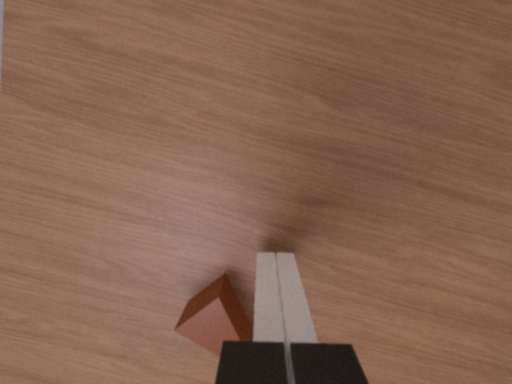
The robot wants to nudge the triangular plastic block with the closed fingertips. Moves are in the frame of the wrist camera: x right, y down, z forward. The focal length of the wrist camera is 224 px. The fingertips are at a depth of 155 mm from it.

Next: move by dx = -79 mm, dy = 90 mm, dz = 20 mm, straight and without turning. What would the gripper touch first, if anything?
The triangular plastic block

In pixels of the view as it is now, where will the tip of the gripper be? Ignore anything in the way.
(171, 367)

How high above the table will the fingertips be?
10 mm
